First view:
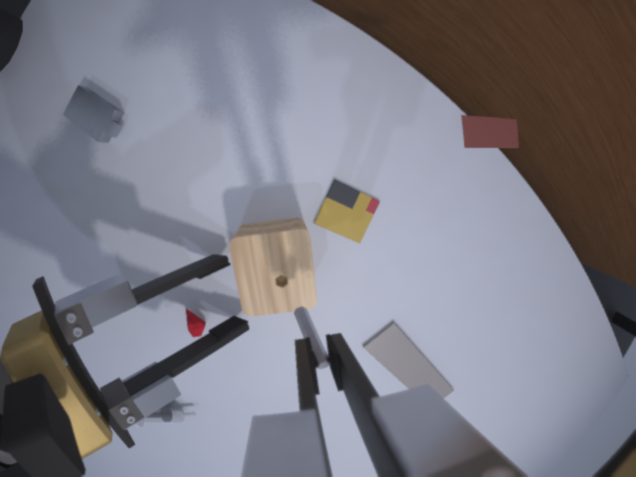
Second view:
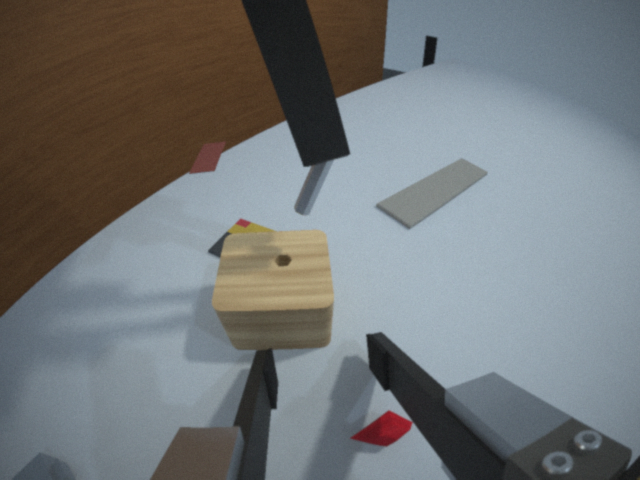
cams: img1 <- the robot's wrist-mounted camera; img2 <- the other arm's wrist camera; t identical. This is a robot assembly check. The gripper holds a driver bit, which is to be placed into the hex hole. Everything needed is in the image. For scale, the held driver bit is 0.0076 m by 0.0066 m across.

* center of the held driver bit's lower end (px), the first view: (299, 310)

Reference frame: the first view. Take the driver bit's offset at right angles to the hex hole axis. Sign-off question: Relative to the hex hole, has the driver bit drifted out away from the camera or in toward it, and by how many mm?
Out away from the camera, 9 mm

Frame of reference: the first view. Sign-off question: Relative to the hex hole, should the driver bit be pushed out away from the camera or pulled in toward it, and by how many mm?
In toward the camera, 9 mm
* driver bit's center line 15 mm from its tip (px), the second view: (314, 181)
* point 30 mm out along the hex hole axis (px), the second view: (276, 208)

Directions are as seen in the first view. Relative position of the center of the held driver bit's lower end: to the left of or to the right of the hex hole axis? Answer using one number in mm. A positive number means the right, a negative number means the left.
9

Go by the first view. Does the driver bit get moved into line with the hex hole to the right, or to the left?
left
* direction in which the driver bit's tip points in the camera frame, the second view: [-0.39, 0.80, 0.45]

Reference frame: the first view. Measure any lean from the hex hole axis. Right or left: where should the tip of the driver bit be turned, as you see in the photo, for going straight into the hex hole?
right

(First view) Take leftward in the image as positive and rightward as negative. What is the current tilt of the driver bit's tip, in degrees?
13°
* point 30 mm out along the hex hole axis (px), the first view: (282, 304)

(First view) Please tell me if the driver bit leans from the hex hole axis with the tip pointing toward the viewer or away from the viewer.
toward

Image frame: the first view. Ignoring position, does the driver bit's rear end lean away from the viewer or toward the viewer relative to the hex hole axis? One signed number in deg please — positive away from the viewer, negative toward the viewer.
24
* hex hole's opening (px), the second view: (282, 259)
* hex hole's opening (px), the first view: (281, 281)
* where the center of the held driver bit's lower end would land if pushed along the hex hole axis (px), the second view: (302, 246)
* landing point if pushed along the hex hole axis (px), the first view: (297, 293)
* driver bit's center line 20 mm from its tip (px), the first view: (312, 339)

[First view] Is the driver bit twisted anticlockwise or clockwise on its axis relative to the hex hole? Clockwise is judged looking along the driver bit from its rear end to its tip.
clockwise

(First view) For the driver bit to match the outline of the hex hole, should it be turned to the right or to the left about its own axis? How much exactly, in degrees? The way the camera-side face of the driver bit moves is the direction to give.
left, 22°
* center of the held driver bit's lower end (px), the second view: (301, 211)
